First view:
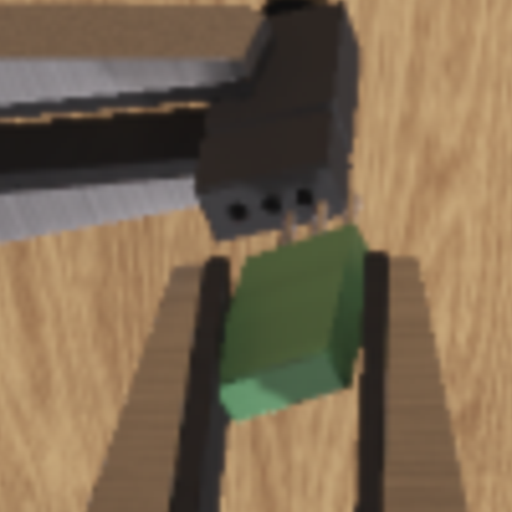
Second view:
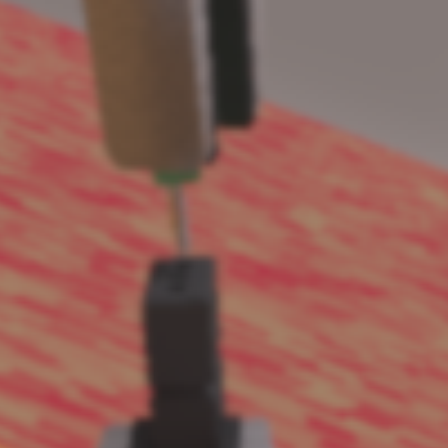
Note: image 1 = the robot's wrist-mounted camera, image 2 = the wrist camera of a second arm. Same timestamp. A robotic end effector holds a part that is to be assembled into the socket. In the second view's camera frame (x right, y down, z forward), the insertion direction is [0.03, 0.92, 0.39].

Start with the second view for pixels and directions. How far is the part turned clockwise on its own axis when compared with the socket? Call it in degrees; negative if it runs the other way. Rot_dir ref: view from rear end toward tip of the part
-10

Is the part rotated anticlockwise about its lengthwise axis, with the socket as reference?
yes

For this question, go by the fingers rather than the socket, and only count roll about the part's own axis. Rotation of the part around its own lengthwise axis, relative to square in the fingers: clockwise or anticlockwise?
anticlockwise

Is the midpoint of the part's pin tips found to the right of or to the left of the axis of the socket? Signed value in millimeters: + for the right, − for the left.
+0.3

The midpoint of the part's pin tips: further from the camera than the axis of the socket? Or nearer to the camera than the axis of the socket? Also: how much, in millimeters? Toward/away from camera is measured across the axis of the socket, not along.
further, 4.1 mm

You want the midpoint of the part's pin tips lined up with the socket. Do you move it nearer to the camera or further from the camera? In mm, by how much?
nearer, 4.1 mm

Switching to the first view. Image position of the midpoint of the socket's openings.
(270, 205)

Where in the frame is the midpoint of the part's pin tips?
(323, 207)

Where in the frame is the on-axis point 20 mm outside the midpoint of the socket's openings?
(246, 386)

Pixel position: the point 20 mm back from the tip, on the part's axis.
(280, 386)

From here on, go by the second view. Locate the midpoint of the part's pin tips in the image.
(180, 238)

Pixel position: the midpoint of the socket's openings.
(179, 276)

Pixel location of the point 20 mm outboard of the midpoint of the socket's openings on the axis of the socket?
(160, 16)

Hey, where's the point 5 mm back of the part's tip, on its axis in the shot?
(173, 178)

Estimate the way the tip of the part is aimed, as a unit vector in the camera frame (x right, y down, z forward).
[0.06, 0.89, 0.45]

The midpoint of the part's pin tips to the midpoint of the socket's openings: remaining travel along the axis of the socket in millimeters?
1.6 mm

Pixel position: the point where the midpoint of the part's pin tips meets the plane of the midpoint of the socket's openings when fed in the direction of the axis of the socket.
(182, 258)

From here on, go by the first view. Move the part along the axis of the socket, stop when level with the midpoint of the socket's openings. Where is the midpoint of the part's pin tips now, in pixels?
(324, 193)
